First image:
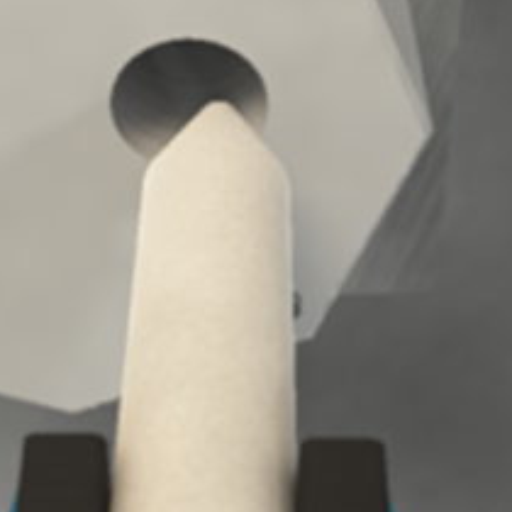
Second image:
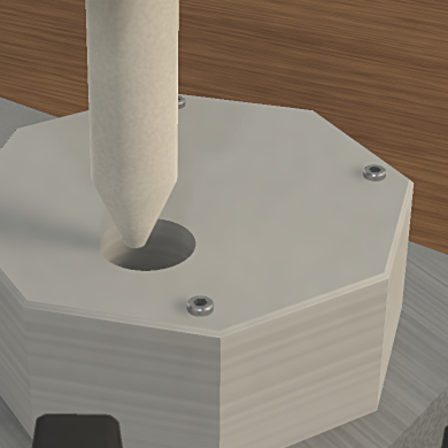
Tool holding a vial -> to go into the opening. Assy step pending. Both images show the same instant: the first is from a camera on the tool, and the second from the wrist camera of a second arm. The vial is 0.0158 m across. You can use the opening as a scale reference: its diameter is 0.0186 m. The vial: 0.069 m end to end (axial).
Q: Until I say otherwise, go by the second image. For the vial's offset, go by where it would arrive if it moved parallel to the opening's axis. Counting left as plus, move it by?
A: -2.3 mm

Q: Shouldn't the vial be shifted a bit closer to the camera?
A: No
